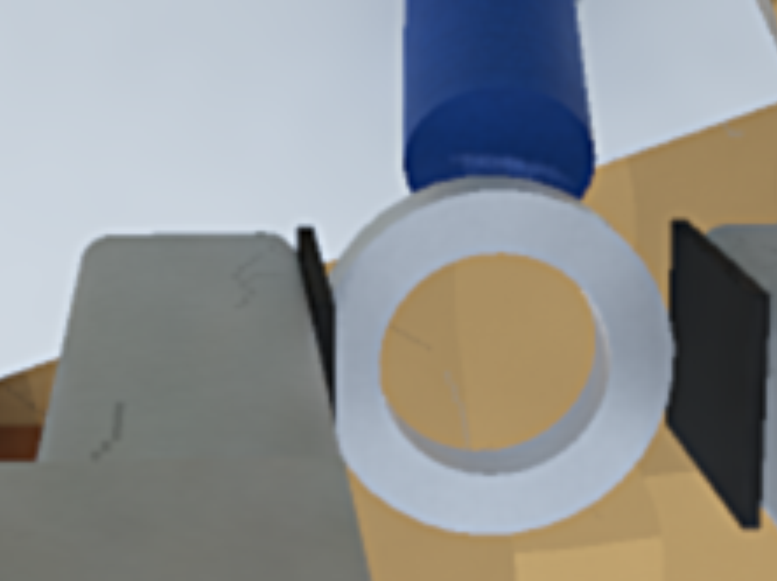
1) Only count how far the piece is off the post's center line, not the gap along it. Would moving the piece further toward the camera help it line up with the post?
Yes

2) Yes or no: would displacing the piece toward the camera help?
Yes

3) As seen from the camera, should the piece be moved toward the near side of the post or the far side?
near

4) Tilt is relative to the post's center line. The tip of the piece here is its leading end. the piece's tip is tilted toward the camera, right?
no

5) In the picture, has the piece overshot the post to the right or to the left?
It has overshot to the left.

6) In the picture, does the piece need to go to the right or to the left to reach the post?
It needs to go to the right.

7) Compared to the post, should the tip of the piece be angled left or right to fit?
Right.
